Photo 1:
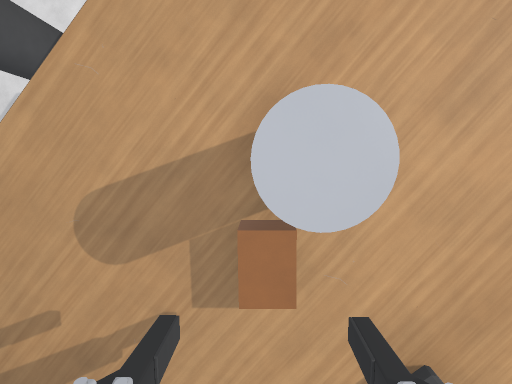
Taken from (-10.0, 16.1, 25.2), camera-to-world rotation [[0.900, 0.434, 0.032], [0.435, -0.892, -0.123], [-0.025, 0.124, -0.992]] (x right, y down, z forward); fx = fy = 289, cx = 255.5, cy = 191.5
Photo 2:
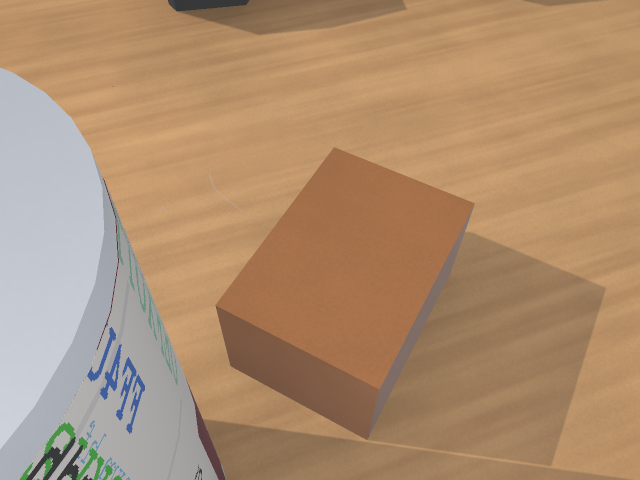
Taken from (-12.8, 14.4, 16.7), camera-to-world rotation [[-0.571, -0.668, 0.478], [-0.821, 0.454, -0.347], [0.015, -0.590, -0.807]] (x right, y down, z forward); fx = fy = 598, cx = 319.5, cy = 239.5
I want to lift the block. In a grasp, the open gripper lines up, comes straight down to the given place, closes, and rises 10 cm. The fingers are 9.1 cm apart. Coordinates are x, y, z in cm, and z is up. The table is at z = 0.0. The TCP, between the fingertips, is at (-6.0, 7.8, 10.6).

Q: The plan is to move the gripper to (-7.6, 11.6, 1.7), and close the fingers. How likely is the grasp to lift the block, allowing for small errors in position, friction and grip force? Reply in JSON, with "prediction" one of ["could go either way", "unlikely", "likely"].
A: {"prediction": "could go either way"}

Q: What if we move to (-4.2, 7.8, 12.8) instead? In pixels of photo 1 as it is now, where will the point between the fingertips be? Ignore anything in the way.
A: (297, 372)

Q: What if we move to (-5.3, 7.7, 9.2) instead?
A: (272, 318)
